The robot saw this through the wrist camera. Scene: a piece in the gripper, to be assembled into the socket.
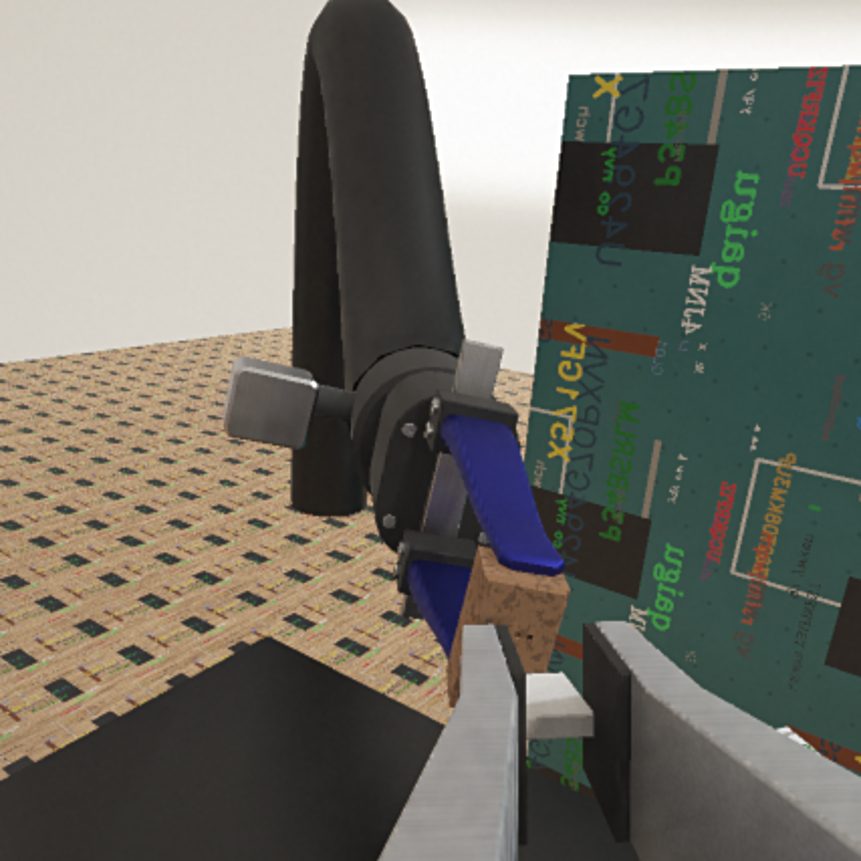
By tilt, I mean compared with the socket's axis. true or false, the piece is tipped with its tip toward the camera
false
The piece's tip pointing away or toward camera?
away
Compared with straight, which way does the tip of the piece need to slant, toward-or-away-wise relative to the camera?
Toward the camera
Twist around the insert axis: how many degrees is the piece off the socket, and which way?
13.0°, counterclockwise
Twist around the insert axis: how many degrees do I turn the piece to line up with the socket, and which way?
13.0°, clockwise
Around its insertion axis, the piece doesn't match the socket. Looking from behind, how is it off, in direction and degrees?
Counter-clockwise by 13.0°
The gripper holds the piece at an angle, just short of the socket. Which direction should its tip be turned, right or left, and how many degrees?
Right, 5.9 degrees
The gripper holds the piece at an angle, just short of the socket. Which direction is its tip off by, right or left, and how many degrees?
Left, 5.9 degrees
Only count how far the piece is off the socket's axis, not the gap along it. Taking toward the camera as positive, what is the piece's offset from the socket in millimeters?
5.5 mm
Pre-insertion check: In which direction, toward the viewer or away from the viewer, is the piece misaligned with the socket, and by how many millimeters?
Toward the viewer, 5.5 mm
